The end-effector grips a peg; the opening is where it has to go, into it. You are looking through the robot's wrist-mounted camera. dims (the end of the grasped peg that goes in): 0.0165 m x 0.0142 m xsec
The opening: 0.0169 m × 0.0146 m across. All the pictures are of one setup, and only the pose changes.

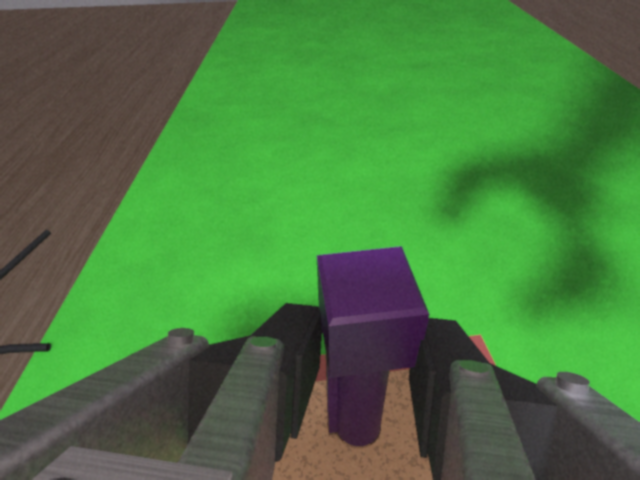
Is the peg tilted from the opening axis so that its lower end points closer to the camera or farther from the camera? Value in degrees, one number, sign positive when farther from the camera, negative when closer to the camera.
0
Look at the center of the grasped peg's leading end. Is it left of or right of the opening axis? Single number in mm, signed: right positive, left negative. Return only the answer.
0.0
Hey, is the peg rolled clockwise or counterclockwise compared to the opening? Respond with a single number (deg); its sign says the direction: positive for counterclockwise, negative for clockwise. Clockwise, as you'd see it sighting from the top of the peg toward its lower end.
0
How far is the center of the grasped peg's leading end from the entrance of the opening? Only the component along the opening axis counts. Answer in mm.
0.2 mm

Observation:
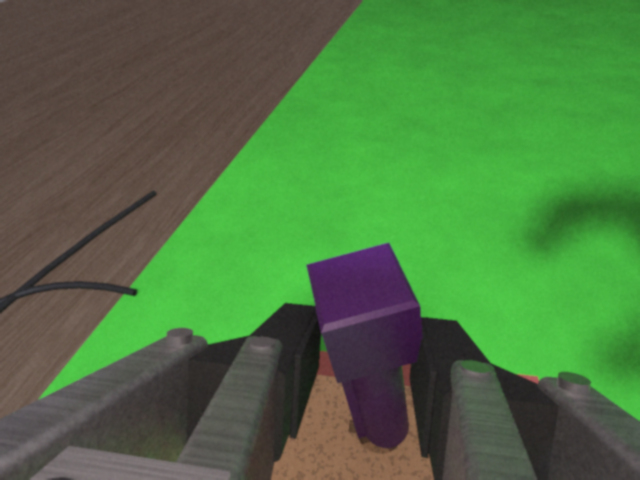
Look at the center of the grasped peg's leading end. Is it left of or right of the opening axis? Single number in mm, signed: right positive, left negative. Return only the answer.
1.9
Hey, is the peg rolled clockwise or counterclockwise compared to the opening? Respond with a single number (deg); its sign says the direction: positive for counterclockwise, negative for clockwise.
19
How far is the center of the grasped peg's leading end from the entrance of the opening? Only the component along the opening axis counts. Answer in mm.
3.6 mm

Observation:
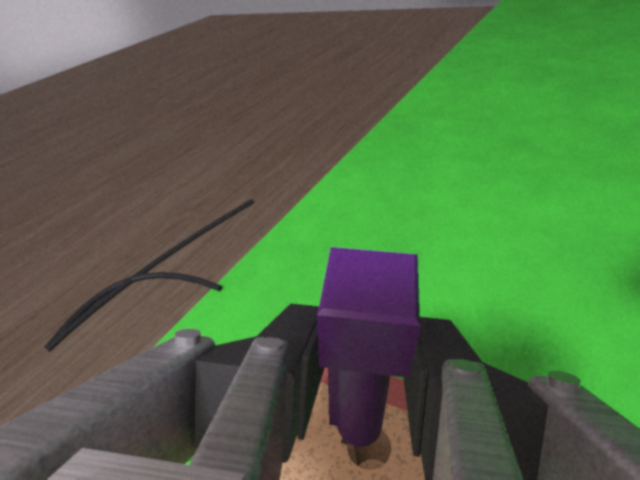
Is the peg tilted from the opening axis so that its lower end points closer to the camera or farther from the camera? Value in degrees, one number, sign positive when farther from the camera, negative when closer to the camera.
3
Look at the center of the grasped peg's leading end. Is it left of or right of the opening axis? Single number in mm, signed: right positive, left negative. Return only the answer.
-2.2
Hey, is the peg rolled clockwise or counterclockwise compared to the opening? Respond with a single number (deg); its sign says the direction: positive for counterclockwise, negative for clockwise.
15
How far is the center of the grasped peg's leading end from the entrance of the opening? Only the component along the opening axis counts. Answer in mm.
13.5 mm

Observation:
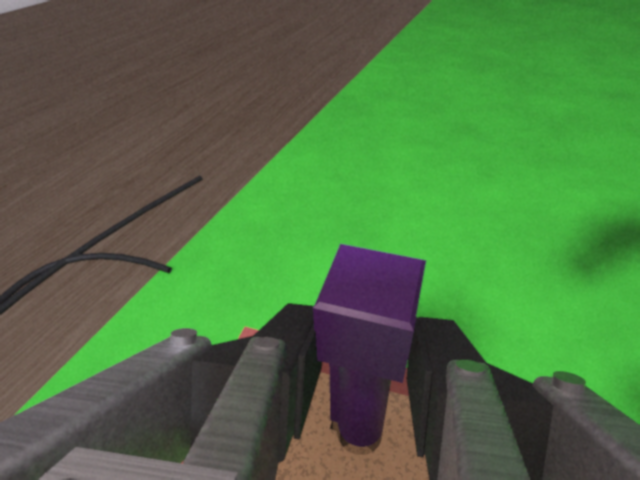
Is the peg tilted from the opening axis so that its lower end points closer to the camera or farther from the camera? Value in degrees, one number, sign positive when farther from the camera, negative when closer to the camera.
0
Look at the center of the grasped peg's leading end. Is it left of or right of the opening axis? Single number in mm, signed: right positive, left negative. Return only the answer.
0.1
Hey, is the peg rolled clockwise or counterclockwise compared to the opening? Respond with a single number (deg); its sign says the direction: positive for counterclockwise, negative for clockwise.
0
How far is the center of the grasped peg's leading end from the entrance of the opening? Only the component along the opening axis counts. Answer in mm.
4.8 mm

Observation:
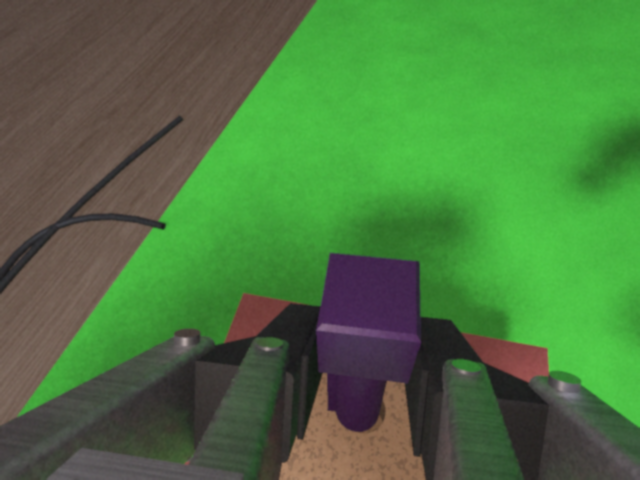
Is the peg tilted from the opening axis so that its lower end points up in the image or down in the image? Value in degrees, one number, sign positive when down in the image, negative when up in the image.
6
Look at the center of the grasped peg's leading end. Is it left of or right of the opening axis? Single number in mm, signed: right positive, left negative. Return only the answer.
-1.9
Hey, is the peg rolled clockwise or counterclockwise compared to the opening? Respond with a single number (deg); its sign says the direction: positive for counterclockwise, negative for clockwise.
6
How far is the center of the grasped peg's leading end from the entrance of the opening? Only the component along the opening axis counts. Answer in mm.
Can't tell exactly when looking along the axis: about 0 to 9 mm. A side view would help.

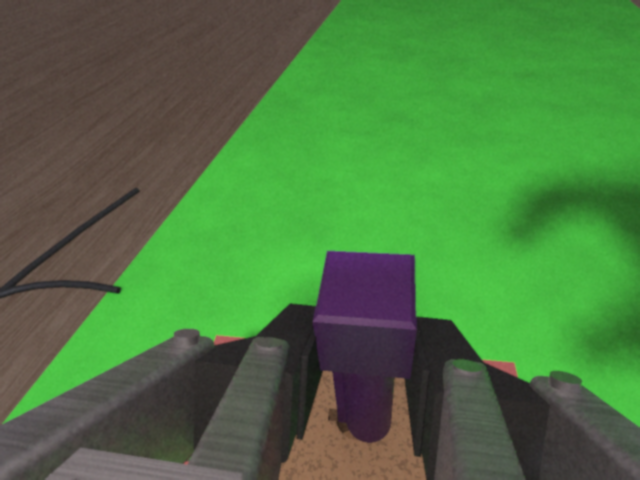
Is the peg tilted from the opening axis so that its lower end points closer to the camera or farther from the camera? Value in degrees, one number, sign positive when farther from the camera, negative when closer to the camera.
2
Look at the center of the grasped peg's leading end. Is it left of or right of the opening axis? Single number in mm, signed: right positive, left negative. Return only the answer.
3.6
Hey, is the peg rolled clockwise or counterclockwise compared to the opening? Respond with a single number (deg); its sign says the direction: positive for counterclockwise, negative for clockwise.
-2
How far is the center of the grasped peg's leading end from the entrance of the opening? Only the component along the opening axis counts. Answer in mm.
3.2 mm

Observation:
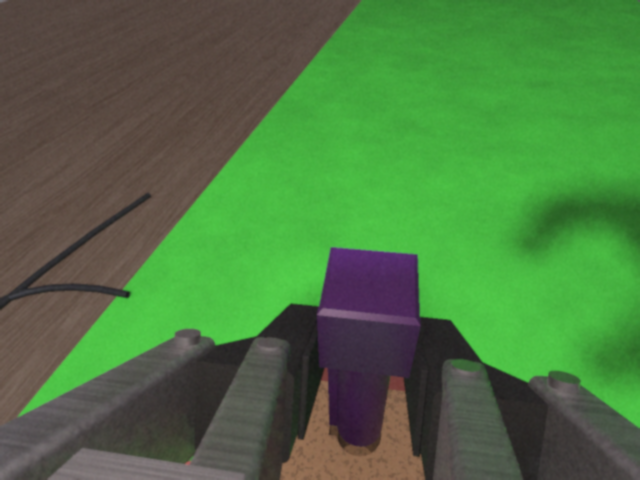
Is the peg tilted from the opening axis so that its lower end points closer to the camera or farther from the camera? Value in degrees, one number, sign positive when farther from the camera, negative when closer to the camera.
0
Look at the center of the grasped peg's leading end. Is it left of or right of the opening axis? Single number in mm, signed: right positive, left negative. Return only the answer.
0.0
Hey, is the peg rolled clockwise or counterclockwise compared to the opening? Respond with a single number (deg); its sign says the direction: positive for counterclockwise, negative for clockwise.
0
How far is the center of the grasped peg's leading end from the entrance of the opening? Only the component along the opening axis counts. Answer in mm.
5.8 mm
